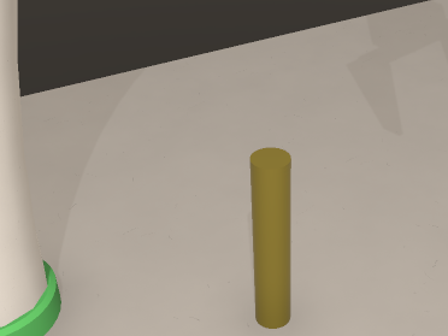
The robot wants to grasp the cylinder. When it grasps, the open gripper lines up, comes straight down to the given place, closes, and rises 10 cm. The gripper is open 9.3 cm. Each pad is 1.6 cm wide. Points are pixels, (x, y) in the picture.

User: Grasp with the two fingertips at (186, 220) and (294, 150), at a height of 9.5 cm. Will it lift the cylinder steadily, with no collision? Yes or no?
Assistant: No
